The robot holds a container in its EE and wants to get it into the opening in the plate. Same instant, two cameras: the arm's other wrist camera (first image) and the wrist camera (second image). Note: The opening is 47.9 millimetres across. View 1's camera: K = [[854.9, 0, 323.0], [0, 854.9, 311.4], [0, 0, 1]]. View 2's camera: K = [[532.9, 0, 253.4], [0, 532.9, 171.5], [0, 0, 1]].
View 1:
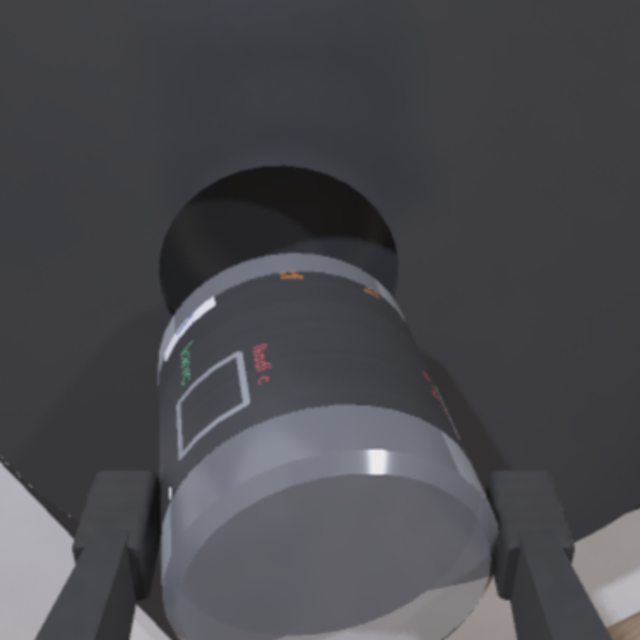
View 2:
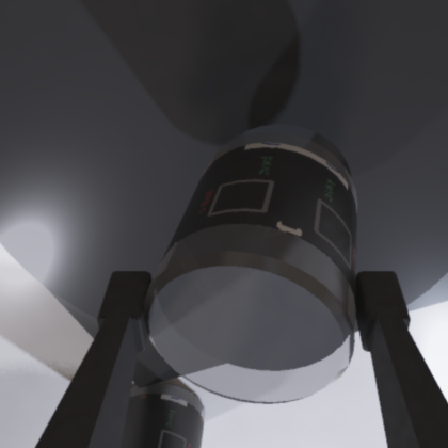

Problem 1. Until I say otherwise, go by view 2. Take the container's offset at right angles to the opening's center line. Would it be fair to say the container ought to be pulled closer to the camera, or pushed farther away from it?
pushed
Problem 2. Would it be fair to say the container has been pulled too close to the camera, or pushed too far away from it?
pulled
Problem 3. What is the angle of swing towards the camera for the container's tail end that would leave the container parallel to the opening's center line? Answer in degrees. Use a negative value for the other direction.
0
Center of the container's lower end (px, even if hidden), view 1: [284, 357]
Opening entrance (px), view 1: [279, 277]
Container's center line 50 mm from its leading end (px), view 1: [332, 565]
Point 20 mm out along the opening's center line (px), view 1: [280, 333]
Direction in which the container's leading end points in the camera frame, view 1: [-0.17, -0.53, 0.83]
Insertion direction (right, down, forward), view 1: [-0.05, -0.54, 0.84]
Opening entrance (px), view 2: [279, 188]
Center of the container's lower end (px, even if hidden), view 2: [278, 198]
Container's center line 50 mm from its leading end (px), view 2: [248, 325]
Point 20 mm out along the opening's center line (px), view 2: [279, 225]
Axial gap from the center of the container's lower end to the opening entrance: 17 mm
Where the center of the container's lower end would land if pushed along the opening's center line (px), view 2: [278, 168]
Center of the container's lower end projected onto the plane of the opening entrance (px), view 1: [283, 309]
